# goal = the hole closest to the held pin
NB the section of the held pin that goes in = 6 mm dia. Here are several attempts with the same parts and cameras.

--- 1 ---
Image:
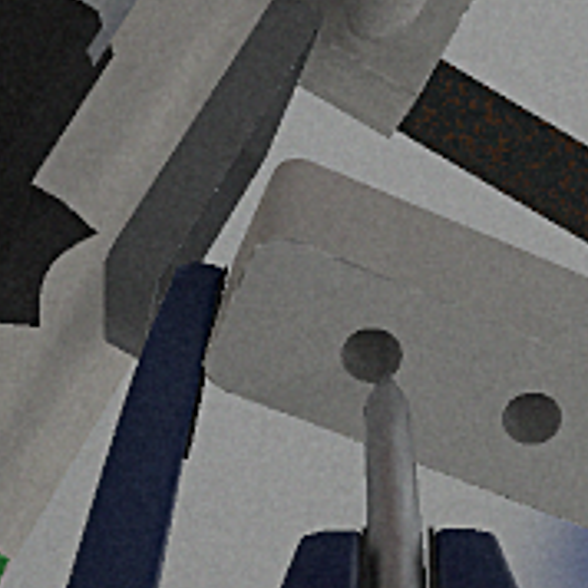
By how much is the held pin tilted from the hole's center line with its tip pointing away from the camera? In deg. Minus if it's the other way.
-0.2
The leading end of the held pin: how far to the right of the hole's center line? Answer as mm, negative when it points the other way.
2
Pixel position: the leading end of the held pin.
[384, 373]
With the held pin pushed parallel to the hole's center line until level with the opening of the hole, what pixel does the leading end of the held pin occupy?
[385, 363]

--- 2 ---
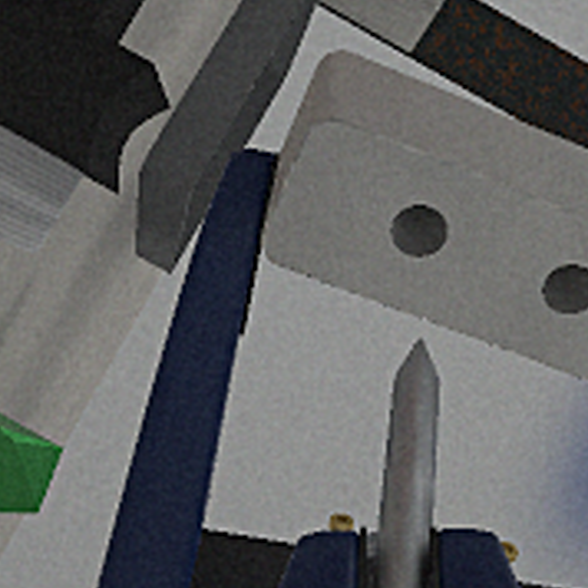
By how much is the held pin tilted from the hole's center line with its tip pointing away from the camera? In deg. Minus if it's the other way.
-4.5
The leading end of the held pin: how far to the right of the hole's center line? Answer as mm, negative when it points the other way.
-1
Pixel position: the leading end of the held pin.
[420, 341]
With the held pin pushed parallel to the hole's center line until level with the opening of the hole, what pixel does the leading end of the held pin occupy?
[417, 276]
